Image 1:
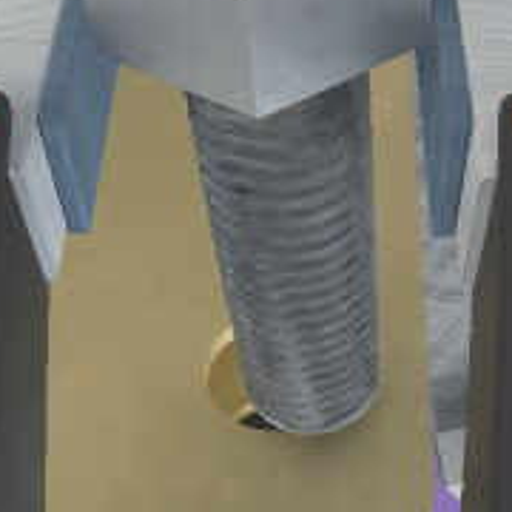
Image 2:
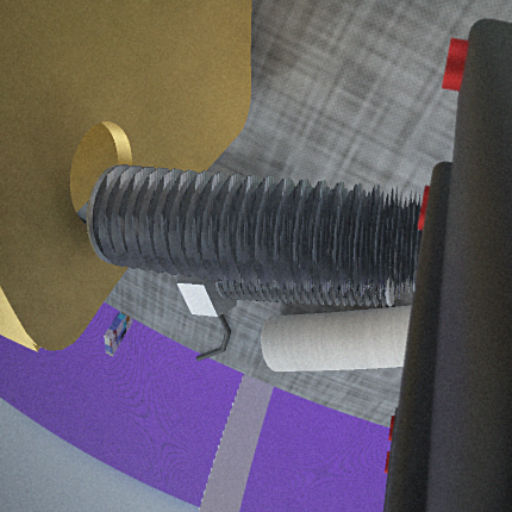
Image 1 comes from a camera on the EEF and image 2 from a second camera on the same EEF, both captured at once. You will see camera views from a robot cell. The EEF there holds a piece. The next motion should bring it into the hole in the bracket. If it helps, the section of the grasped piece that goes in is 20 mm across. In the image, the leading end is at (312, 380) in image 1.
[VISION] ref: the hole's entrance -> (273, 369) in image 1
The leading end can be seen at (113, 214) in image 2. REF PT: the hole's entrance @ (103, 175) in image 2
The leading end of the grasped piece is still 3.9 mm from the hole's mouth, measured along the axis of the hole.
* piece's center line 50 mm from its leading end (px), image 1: (285, 159)
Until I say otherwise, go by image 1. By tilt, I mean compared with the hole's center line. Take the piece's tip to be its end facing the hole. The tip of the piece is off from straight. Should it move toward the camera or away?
away
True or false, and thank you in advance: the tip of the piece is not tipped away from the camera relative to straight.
True
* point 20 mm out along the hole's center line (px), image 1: (266, 302)
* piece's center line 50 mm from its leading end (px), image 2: (354, 239)
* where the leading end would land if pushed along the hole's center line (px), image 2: (99, 211)
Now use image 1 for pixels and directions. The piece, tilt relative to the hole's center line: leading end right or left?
right
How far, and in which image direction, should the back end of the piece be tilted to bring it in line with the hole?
1.9° to the right
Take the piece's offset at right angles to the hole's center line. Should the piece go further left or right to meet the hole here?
left
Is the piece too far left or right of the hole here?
right
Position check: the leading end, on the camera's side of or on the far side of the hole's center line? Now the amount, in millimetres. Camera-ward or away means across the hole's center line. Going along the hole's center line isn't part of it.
camera's side, 4 mm
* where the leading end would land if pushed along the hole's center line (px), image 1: (313, 392)
